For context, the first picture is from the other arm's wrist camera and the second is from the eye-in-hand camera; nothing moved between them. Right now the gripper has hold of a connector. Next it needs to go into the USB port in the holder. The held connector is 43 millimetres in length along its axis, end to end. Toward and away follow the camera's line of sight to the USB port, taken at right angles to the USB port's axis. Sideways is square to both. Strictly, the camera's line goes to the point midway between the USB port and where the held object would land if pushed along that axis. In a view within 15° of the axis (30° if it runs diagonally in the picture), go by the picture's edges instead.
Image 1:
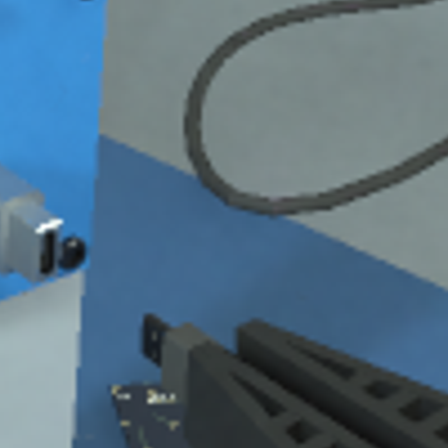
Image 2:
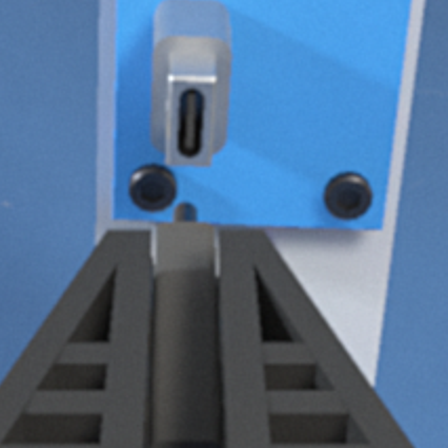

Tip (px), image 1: (146, 333)
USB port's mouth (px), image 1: (48, 253)
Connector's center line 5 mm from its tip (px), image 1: (166, 348)
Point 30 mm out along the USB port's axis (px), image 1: (161, 336)
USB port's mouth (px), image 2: (190, 123)
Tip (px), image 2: (185, 237)
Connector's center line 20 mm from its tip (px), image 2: (185, 340)
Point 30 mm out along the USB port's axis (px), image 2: (191, 243)
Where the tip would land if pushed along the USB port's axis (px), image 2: (185, 129)
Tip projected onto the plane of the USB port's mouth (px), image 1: (45, 258)
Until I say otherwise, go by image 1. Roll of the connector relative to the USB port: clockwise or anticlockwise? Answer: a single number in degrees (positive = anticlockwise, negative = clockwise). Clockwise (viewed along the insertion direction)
3
